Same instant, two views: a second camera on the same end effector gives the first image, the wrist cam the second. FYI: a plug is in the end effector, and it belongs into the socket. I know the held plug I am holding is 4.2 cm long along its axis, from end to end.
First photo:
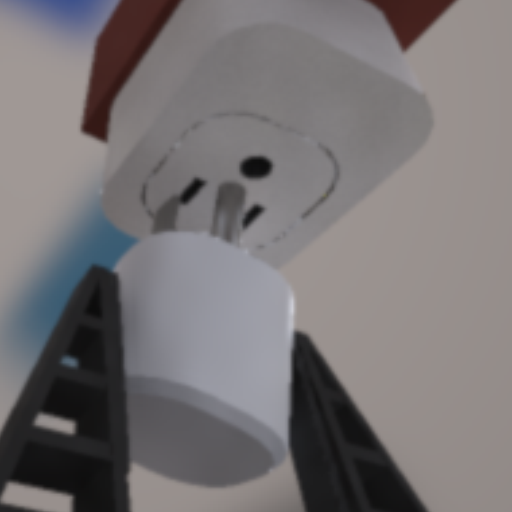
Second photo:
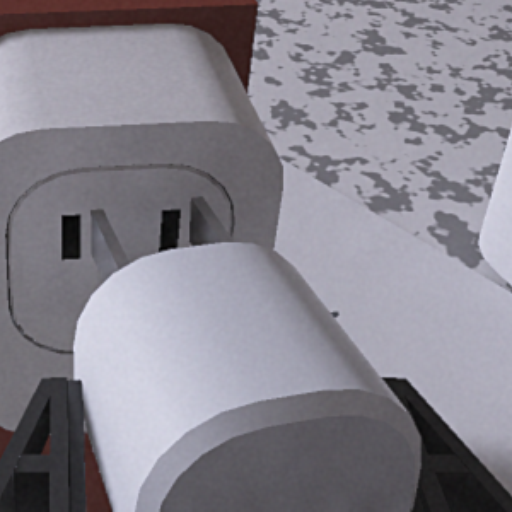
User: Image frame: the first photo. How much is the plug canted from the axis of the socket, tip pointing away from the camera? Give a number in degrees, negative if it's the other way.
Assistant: -1

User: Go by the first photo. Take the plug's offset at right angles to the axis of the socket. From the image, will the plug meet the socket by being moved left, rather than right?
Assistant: No

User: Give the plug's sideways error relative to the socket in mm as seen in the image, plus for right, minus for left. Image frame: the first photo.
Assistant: -4.3 mm

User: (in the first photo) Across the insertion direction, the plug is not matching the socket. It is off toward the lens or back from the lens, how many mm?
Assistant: Back from the lens, 1.1 mm.

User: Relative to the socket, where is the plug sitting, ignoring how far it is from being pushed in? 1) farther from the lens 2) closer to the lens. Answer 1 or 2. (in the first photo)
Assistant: 1

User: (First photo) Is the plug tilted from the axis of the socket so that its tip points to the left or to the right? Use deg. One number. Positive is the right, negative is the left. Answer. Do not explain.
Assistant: 10

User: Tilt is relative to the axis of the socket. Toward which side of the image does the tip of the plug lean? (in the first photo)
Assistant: Right

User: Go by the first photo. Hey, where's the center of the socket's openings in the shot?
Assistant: [236, 187]

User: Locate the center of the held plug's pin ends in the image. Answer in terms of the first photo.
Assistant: [213, 205]

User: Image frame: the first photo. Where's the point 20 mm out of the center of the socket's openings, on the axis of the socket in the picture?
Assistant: [246, 279]

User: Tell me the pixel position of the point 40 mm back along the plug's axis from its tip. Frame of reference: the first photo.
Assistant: [176, 428]

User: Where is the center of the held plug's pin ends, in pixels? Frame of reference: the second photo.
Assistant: [145, 258]

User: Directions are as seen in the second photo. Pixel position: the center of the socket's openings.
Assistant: [119, 265]

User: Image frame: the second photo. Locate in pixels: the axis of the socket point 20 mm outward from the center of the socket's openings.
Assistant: [144, 383]

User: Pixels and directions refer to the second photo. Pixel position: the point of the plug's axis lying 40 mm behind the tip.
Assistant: [276, 507]

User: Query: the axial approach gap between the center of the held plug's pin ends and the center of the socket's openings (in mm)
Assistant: 3.0 mm

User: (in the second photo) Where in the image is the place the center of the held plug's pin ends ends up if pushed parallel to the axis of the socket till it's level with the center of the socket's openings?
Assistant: [141, 243]

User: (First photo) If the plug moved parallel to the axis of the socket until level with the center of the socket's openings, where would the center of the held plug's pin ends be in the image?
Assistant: [212, 193]

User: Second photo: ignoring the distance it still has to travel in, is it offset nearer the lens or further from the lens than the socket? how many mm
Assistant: nearer the lens, 2.8 mm

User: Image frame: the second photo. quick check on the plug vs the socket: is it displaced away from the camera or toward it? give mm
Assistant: toward the camera, 2.8 mm
